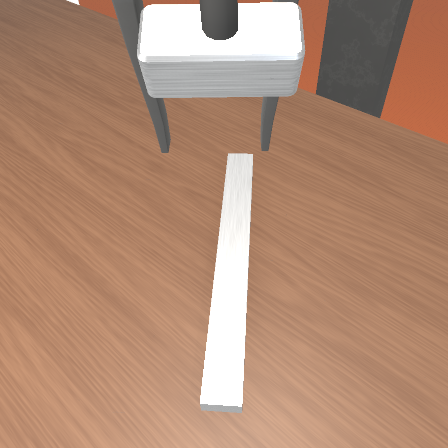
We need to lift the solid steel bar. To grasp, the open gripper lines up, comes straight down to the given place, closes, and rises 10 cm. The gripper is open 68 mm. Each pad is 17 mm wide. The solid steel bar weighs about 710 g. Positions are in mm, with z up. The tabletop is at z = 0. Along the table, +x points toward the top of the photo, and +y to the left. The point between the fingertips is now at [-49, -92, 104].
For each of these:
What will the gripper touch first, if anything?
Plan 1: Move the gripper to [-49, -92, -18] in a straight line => The table
